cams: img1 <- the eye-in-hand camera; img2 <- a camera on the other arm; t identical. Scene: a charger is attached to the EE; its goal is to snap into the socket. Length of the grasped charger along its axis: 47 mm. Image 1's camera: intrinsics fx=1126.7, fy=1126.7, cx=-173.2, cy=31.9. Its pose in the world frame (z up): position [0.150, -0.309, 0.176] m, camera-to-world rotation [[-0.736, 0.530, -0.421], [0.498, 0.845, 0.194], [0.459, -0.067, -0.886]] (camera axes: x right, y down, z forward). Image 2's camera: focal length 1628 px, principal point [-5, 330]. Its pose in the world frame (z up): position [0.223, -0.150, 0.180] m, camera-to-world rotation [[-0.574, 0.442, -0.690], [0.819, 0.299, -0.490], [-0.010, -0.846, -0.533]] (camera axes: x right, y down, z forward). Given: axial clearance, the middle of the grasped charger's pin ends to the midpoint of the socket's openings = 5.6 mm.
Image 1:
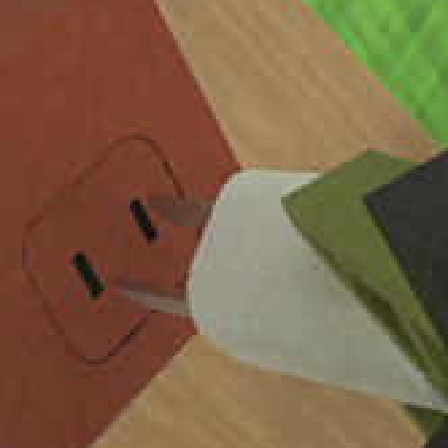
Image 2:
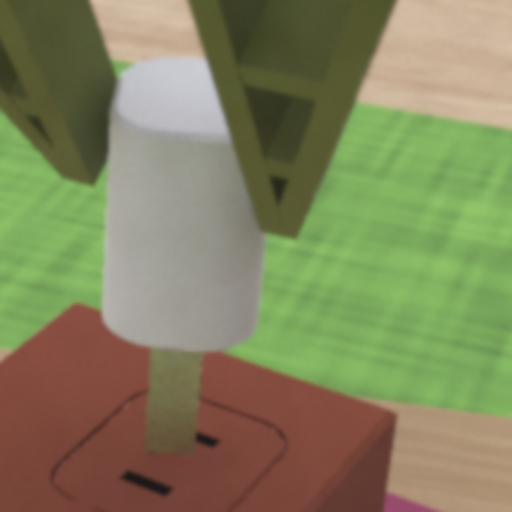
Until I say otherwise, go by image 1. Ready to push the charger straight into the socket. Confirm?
Not yet. Twist the charger 26° clockwise, as seen from its rear end. Then guide it straight in.

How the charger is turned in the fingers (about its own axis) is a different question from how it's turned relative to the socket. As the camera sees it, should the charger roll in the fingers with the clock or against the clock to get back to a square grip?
with the clock

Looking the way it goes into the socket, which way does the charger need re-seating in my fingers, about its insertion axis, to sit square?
Clockwise
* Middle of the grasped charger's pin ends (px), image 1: [144, 250]
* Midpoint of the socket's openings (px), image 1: [116, 247]
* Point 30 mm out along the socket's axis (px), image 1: [288, 273]
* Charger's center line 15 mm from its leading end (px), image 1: [229, 262]
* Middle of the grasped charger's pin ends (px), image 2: [172, 423]
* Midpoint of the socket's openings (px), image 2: [170, 458]
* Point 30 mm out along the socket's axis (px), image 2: [182, 263]
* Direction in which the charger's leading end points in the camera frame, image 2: [0.00, 0.85, 0.53]
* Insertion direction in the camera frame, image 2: [0.01, 0.85, 0.53]
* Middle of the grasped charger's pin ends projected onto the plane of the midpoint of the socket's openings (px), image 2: [170, 457]
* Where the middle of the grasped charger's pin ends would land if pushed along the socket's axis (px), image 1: [117, 246]
